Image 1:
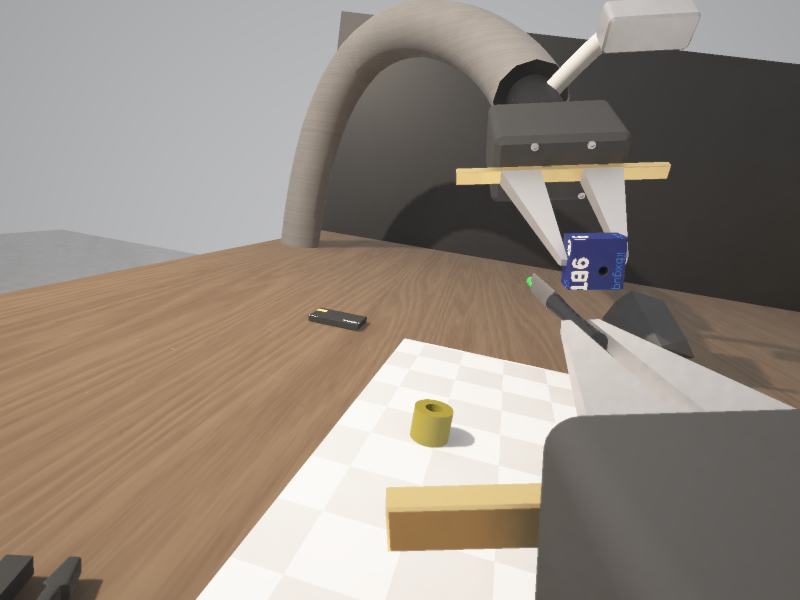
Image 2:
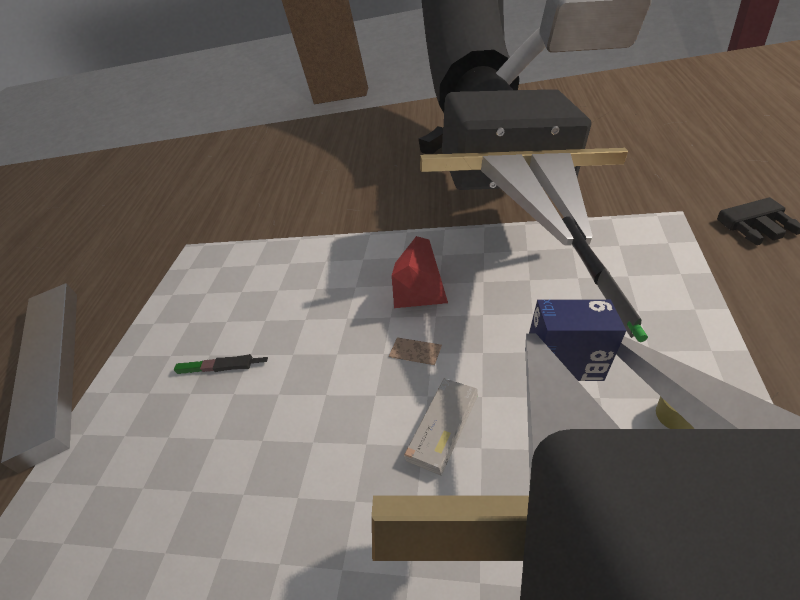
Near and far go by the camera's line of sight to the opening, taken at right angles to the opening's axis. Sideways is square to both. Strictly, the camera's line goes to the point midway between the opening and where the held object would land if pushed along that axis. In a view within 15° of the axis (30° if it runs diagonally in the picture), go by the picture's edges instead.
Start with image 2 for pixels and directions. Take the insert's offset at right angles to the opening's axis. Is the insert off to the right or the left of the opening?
It's off to the right.
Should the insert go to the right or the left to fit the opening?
It should go to the left.
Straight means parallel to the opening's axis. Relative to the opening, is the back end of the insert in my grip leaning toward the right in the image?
No
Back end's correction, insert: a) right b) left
a
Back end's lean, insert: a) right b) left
b
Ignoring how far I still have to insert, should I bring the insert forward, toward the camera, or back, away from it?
I should bring it forward.
